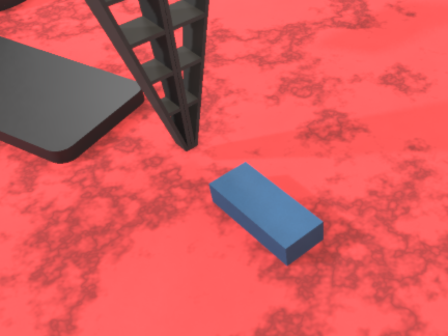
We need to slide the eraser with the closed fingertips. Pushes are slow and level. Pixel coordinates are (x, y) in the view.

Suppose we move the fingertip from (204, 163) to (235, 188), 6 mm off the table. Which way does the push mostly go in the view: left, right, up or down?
right

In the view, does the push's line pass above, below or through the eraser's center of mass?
Through it

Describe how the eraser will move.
It slides along with almost no turn.
